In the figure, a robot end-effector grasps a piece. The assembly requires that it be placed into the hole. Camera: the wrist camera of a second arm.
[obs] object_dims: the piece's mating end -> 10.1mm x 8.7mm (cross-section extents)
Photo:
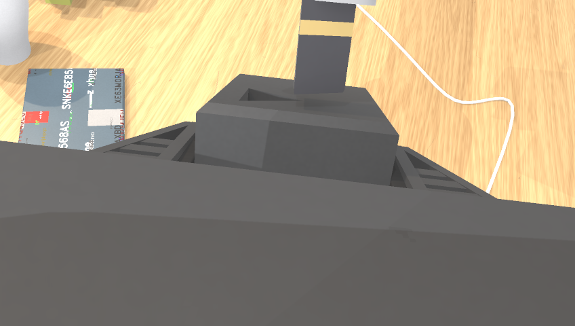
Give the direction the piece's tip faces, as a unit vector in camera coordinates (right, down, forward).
[-0.09, 0.93, 0.37]
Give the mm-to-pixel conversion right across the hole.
5.6
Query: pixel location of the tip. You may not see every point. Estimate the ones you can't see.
(310, 89)
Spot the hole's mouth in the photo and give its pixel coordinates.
(263, 96)
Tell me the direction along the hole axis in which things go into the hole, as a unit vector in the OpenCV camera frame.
[-0.10, 0.94, 0.33]
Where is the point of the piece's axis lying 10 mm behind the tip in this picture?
(317, 29)
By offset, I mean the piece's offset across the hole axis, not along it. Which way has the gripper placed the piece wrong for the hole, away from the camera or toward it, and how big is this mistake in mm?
Toward the camera, 2.8 mm.
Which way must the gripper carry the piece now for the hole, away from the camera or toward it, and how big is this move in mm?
Away from the camera, 2.8 mm.
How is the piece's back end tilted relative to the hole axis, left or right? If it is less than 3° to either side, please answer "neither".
neither
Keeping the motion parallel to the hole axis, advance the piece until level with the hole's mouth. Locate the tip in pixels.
(308, 104)
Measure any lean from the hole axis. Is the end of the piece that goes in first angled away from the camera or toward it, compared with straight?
away
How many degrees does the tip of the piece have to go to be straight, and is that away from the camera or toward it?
2°, toward the camera
